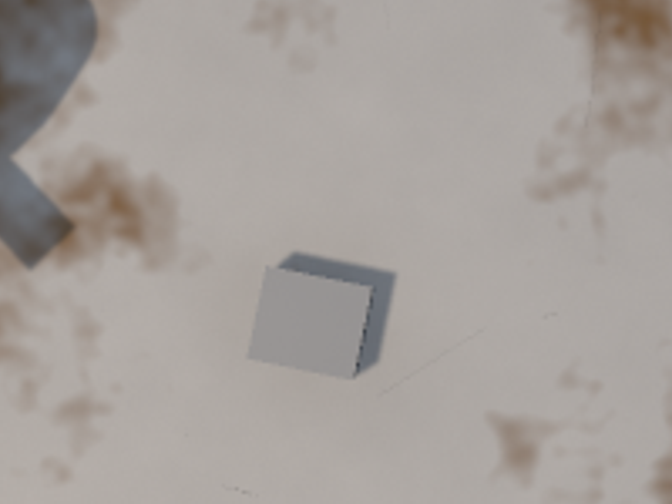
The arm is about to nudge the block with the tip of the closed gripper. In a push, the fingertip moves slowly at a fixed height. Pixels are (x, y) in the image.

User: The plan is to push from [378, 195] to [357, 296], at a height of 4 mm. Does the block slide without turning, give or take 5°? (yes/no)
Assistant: no

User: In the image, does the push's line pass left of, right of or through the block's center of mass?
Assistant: Right of it

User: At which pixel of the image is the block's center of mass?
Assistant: [312, 322]

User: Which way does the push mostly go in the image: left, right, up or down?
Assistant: down
